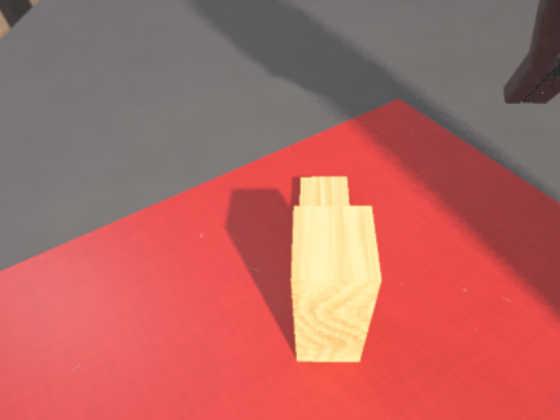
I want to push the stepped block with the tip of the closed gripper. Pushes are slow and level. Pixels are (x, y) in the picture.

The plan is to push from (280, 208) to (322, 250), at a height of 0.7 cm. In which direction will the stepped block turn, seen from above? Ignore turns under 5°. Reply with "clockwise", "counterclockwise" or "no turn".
clockwise
